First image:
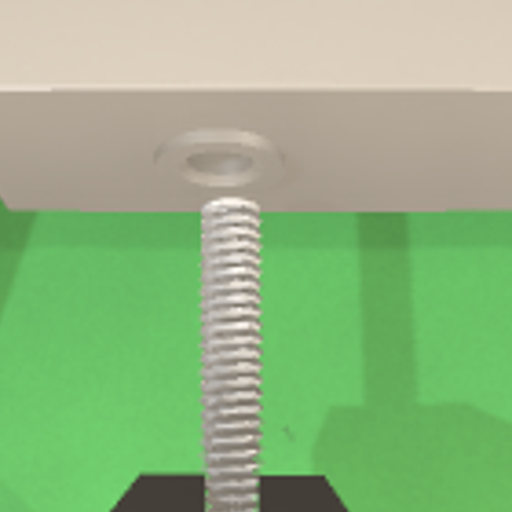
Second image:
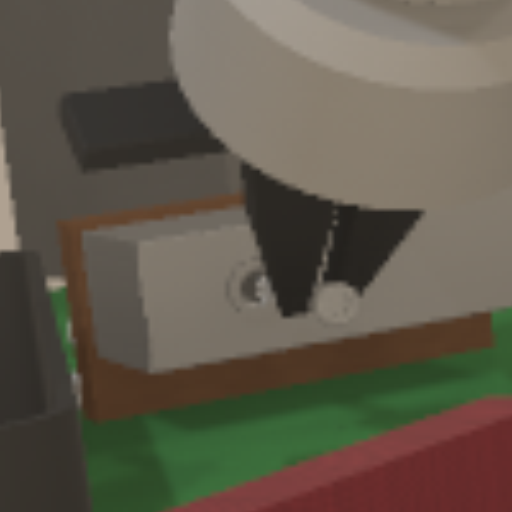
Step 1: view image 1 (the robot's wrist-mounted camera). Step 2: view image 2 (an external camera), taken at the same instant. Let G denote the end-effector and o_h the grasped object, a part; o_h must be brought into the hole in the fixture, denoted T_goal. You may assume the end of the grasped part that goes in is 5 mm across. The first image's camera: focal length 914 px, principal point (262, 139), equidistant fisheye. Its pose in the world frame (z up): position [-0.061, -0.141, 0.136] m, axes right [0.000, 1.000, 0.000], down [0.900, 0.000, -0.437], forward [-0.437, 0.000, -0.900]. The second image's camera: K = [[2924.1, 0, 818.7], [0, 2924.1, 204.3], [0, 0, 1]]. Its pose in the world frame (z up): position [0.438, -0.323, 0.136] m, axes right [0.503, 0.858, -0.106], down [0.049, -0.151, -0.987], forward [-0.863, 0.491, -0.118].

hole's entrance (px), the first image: (219, 169)
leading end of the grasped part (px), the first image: (230, 208)
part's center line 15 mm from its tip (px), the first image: (231, 391)
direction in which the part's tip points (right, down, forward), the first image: [-0.01, -0.90, 0.43]
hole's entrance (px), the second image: (256, 288)
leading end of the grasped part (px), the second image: (267, 287)
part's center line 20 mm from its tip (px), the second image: (306, 296)
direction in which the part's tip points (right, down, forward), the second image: [-0.52, -0.06, 0.85]
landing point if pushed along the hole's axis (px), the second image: (261, 286)
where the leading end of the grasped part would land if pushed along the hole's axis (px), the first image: (231, 168)
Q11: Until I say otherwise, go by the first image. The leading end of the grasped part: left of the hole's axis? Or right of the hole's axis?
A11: right
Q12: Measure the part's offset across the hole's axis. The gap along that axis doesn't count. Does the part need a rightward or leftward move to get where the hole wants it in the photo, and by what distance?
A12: Leftward, 1.0 mm
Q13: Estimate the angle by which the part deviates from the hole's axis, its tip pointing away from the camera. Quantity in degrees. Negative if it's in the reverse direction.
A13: -1
